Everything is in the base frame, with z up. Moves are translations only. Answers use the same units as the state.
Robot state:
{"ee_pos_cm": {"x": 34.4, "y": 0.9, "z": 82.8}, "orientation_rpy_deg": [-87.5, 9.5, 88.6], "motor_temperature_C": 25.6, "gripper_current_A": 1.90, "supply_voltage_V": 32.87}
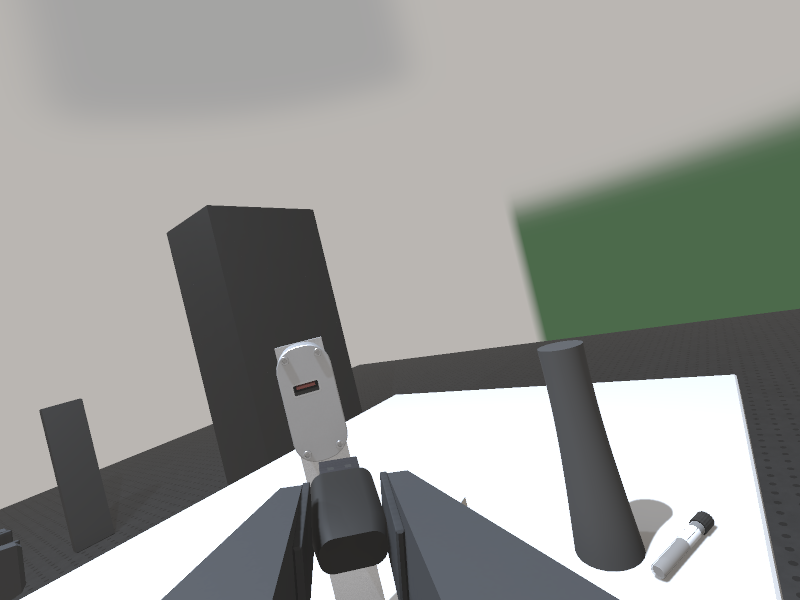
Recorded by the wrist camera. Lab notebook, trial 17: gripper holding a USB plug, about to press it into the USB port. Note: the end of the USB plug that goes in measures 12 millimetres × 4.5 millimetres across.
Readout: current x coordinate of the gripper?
34.4
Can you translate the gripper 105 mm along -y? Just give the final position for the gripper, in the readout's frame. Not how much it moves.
{"x": 34.4, "y": -9.6, "z": 82.8}
